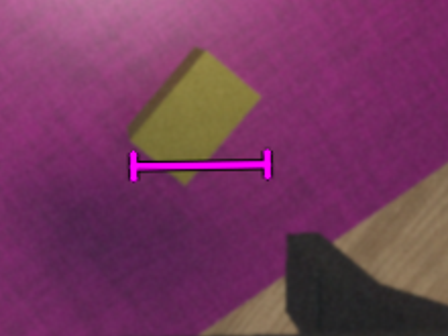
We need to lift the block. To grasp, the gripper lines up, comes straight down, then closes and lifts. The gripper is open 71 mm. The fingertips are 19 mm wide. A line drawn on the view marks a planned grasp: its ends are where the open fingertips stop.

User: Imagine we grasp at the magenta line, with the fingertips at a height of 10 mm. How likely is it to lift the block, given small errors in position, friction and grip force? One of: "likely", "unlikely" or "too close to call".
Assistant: unlikely
